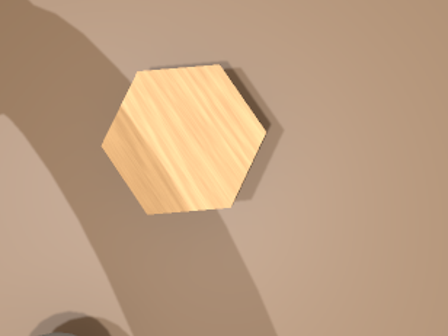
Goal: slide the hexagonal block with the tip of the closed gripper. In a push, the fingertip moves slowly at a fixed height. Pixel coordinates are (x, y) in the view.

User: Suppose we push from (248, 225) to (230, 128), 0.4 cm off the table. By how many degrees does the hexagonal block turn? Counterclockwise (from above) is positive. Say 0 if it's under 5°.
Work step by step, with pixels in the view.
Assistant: In the view, it goes mostly up.
The center of mass is at (187, 138).
The push's line passes right of the center of mass.
Pushing up, right of the center of mass, turns it counterclockwise.
Answer: 21
